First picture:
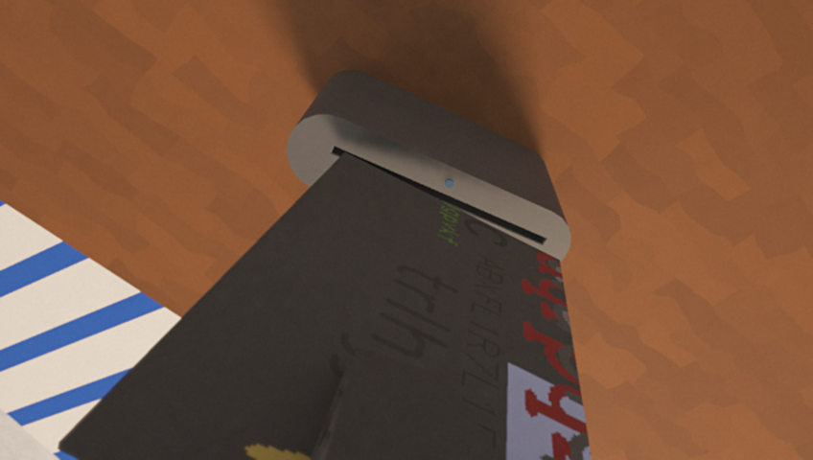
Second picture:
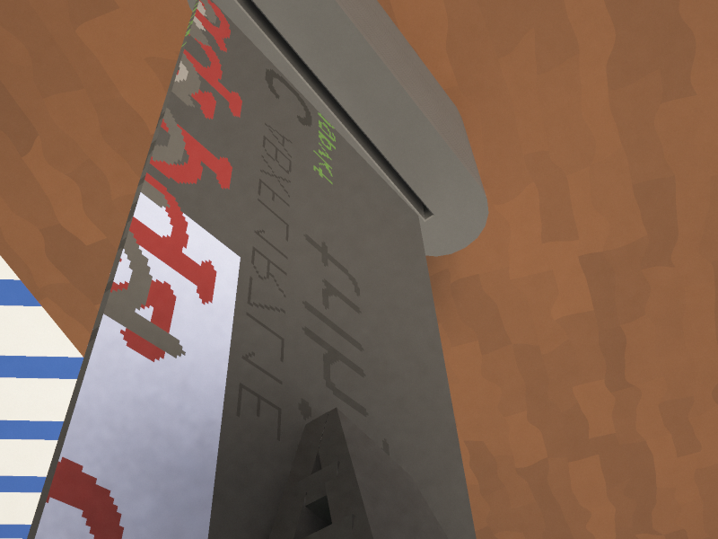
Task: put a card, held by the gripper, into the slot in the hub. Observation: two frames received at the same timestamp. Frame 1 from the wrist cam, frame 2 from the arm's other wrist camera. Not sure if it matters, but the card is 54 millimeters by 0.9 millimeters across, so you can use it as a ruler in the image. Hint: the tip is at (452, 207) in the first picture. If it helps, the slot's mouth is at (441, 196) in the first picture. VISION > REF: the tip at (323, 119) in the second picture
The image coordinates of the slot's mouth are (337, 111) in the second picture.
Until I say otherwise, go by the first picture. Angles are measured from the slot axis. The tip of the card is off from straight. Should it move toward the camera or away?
toward
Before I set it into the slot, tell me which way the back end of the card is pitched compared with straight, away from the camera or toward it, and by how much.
Toward the camera by 6°
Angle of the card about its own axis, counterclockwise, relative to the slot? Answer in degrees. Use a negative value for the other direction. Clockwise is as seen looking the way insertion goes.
0
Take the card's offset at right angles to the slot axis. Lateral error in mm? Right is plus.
2 mm
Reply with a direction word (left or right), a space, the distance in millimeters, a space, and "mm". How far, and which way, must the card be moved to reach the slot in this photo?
left 2 mm
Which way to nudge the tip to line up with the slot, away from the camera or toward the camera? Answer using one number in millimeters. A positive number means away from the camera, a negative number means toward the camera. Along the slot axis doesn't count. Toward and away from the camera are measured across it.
0
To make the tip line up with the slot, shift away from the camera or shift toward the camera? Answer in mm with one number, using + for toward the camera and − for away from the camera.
0
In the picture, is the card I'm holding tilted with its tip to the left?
No
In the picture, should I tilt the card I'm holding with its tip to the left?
Yes
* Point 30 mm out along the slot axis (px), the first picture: (439, 269)
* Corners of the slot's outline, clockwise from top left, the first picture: (336, 147), (544, 237), (540, 243), (333, 153)
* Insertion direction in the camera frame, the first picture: [0.07, -0.50, 0.86]
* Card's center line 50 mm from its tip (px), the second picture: (327, 356)
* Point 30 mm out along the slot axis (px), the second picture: (332, 196)
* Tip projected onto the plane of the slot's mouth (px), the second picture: (324, 106)
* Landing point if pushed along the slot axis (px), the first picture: (452, 196)
